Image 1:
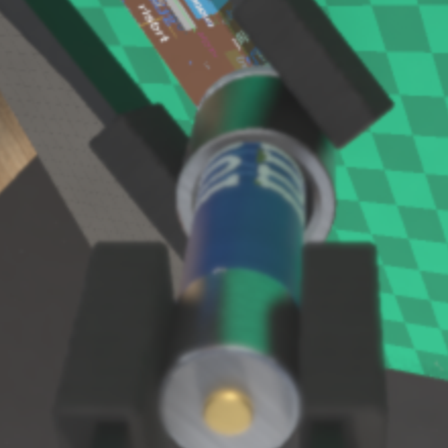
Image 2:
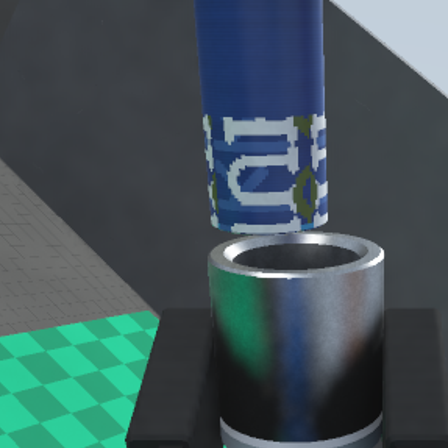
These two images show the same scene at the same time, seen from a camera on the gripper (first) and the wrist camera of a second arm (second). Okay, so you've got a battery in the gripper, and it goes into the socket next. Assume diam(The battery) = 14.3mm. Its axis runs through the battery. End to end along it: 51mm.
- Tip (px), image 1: (252, 189)
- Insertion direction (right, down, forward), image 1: [-0.02, -0.55, 0.83]
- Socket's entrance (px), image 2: (296, 250)
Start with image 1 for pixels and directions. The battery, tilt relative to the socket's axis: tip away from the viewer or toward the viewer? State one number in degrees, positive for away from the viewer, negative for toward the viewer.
0.4
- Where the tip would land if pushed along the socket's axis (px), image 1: (254, 176)
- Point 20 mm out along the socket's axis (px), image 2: (290, 87)
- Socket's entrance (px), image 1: (256, 205)
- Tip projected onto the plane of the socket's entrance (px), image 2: (271, 257)
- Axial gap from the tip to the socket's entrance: 4.4 mm
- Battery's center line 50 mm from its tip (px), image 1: (228, 408)
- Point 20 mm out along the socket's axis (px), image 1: (249, 276)
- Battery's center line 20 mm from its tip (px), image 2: (260, 49)
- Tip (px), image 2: (270, 223)
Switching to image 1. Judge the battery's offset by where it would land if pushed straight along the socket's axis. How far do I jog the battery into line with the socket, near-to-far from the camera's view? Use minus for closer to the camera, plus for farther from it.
+4.5 mm
